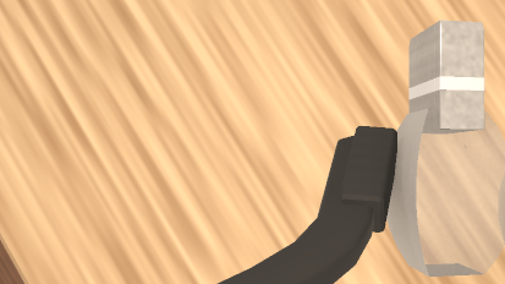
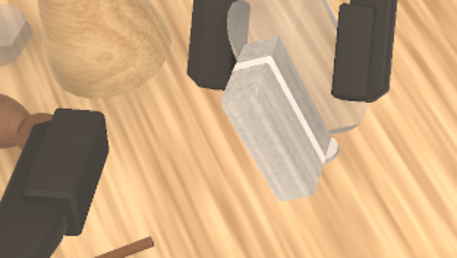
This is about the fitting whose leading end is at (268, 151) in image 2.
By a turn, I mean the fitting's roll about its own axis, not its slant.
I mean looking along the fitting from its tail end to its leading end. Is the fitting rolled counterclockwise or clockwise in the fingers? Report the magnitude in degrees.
16.4 deg clockwise
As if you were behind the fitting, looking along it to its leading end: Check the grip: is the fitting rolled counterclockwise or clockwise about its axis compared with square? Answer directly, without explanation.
Clockwise
